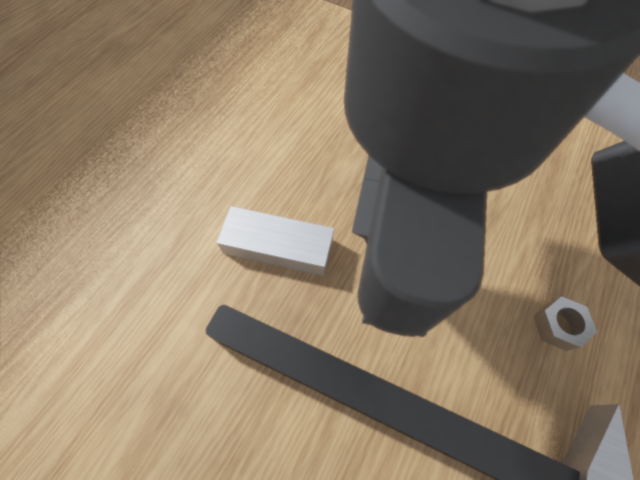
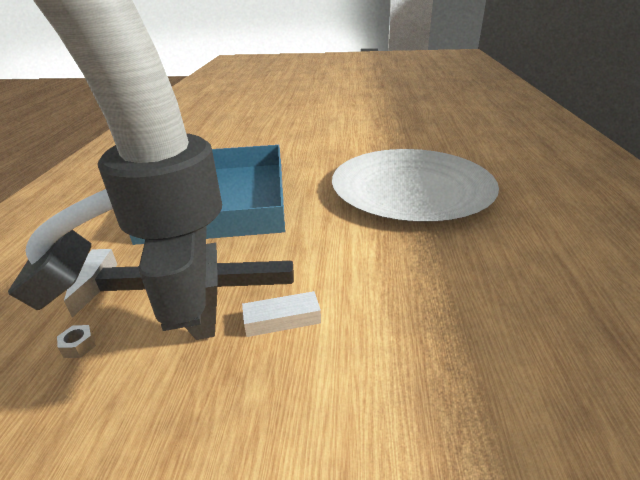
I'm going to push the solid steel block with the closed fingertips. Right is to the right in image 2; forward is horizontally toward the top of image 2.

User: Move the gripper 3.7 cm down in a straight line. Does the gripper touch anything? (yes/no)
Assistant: yes
